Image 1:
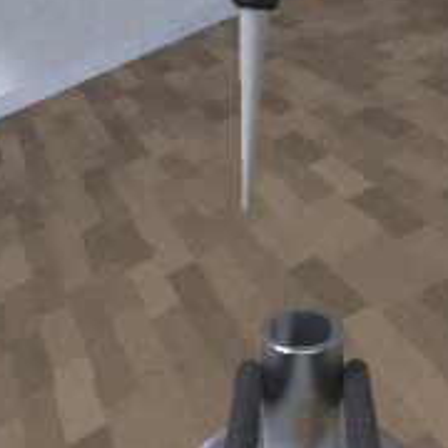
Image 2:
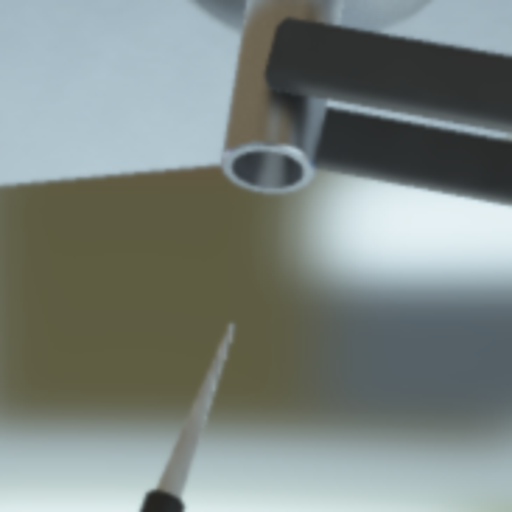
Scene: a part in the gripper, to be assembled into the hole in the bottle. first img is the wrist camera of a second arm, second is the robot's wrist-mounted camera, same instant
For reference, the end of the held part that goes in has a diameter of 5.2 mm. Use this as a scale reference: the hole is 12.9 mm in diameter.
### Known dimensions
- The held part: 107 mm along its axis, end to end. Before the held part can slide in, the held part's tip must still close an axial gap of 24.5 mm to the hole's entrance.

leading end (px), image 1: [245, 209]
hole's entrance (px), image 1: [302, 328]
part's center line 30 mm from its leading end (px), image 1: [253, 38]
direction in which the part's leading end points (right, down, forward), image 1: [-0.08, 0.94, 0.32]
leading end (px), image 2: [232, 324]
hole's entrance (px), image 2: [267, 170]
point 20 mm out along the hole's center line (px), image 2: [249, 281]
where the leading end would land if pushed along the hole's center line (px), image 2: [253, 197]
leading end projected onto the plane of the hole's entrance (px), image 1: [250, 322]

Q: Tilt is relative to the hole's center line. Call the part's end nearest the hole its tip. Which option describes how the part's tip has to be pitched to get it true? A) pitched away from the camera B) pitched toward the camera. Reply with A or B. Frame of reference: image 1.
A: A

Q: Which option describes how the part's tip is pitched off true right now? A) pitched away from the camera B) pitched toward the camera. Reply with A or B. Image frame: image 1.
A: B

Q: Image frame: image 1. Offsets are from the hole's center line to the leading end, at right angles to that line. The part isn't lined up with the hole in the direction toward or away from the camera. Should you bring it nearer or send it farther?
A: Nearer

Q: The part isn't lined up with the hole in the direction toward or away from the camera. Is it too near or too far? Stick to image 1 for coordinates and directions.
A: Too far

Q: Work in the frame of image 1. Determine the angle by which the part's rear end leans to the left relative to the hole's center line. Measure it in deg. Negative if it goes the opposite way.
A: -5

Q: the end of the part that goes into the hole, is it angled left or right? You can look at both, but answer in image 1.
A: left

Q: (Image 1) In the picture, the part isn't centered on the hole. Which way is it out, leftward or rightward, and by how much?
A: Leftward, 10.3 mm

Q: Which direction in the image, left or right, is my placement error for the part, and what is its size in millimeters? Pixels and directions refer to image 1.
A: Left, 10.3 mm

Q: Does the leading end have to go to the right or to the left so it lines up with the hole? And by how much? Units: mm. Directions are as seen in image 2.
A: right, 1.8 mm

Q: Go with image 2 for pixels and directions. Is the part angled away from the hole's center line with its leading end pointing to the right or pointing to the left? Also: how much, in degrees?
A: right, 11°

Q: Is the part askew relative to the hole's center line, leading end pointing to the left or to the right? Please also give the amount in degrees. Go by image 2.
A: right, 11°
